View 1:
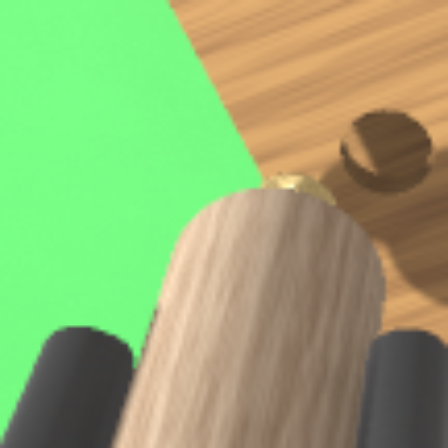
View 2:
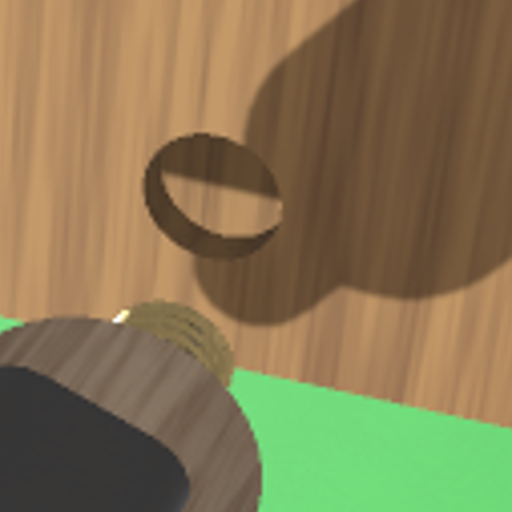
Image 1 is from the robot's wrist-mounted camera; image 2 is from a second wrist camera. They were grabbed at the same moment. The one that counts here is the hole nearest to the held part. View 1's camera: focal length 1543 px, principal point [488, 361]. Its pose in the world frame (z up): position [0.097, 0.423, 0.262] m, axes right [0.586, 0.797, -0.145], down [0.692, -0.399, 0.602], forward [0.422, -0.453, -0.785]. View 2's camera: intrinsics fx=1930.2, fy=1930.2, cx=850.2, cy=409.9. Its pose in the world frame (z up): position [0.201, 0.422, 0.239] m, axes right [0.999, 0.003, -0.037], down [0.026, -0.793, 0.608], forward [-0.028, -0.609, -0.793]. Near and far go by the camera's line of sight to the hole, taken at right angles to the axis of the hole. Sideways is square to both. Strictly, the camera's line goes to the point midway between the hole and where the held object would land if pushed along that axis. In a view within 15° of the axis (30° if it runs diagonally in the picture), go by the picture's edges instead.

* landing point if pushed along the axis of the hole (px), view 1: [301, 182]
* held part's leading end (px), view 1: [294, 210]
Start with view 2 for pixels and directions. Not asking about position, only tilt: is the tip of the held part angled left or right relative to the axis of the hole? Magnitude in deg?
0°
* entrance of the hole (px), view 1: [387, 152]
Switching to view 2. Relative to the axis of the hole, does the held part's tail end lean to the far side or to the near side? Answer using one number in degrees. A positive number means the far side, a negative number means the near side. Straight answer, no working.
0
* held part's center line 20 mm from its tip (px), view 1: [272, 308]
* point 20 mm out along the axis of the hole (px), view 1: [375, 242]
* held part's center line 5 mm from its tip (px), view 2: [149, 387]
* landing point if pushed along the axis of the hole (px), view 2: [196, 317]
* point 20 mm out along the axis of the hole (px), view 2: [127, 313]
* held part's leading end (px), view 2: [170, 356]
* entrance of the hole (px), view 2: [212, 197]
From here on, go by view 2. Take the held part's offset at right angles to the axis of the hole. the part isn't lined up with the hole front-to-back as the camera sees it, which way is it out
back, away from the camera
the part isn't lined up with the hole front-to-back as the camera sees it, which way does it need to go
forward, toward the camera
